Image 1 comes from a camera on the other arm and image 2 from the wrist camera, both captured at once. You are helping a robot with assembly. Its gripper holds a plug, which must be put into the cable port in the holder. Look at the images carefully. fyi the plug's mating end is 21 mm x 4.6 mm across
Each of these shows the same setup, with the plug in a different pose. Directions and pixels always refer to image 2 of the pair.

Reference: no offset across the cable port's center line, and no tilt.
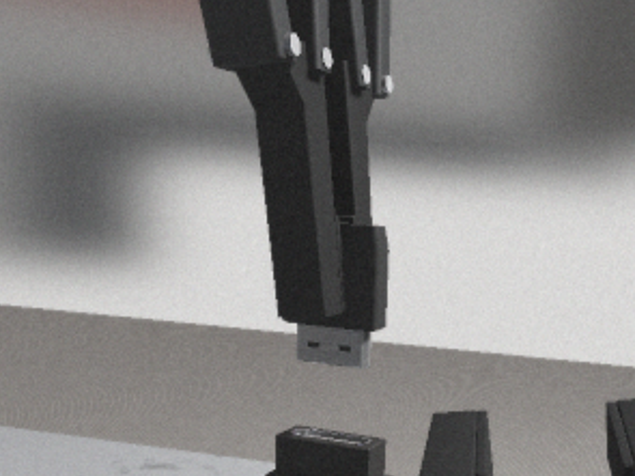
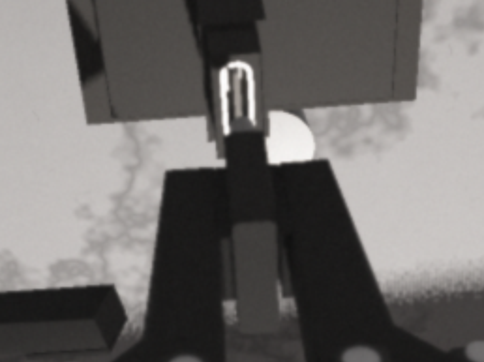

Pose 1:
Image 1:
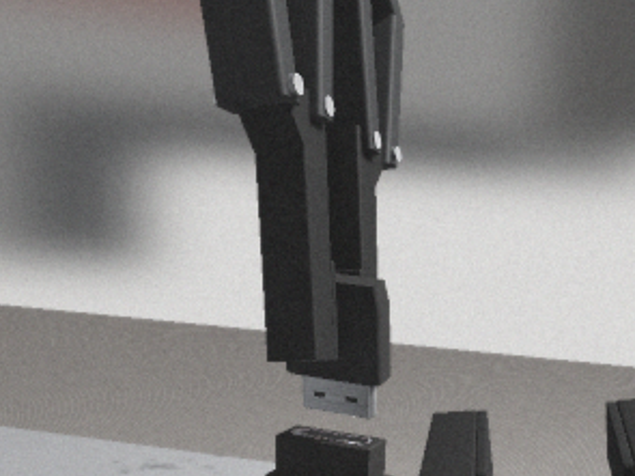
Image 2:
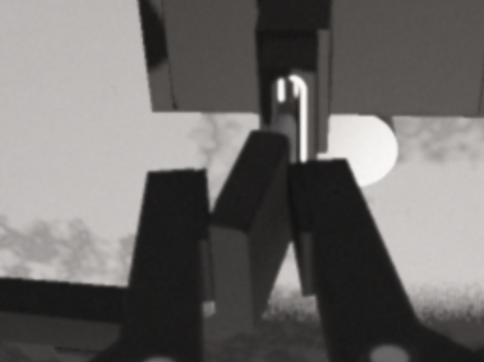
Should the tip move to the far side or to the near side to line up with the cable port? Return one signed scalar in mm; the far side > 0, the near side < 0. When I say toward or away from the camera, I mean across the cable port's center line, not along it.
-2

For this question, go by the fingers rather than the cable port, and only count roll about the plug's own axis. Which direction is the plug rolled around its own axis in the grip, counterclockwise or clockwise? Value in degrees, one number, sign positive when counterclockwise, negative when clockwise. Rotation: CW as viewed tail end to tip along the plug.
1

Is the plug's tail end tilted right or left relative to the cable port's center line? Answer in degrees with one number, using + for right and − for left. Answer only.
-11
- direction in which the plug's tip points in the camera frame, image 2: [0.37, -0.60, 0.71]
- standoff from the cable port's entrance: 8 mm

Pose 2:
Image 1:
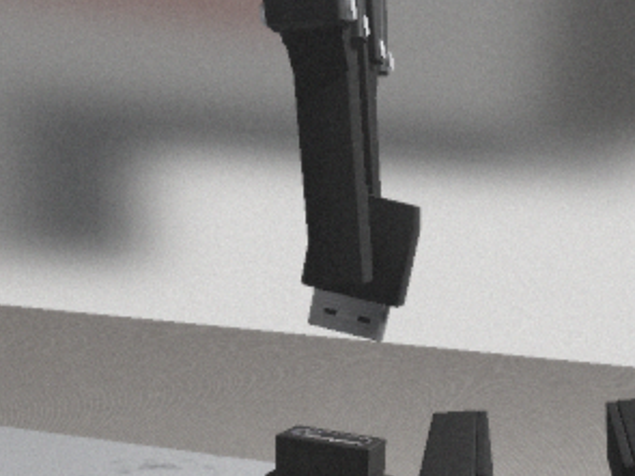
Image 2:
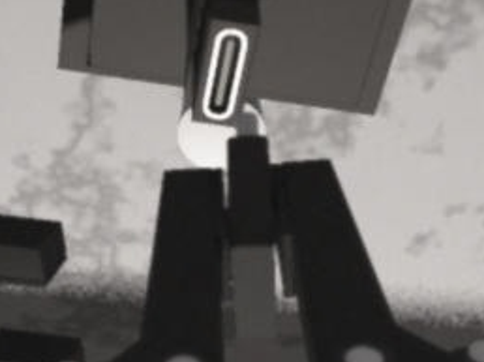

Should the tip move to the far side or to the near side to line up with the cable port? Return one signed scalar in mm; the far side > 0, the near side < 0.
-2

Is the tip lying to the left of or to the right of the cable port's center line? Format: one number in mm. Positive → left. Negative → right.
-5

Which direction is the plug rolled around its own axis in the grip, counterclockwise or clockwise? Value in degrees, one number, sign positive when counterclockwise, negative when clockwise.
0
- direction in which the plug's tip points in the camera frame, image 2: [0.05, -0.68, 0.73]
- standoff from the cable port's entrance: 28 mm

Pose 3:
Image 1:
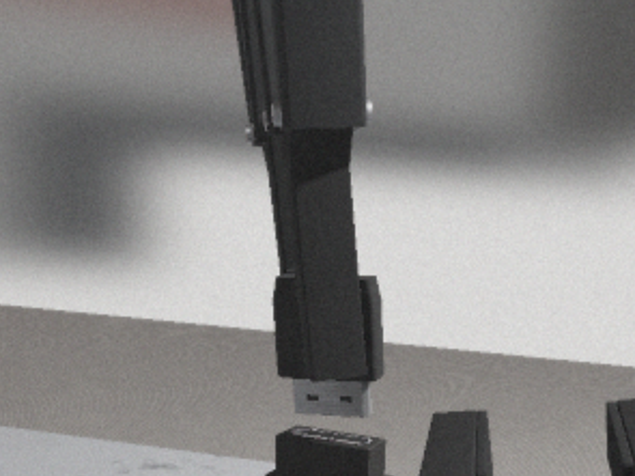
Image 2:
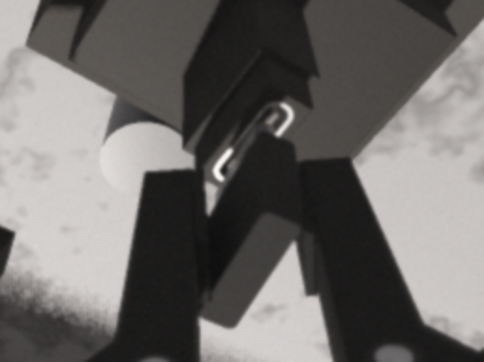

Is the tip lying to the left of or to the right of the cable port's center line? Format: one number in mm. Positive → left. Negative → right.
2

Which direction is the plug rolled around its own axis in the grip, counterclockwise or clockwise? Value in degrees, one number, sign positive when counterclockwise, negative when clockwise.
-30

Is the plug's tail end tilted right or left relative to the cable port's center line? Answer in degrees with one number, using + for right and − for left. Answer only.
-2
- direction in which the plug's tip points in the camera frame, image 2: [0.08, -0.50, 0.86]
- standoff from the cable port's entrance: 7 mm
